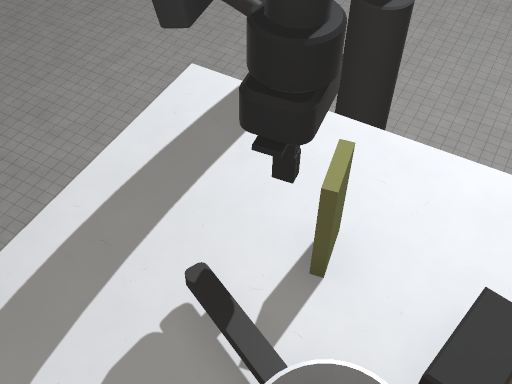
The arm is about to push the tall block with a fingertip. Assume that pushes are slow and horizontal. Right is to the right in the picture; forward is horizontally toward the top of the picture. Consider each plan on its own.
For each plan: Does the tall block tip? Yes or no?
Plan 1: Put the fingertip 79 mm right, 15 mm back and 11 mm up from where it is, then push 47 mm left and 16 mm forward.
Yes
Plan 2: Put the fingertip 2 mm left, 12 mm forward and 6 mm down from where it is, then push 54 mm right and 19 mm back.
Yes
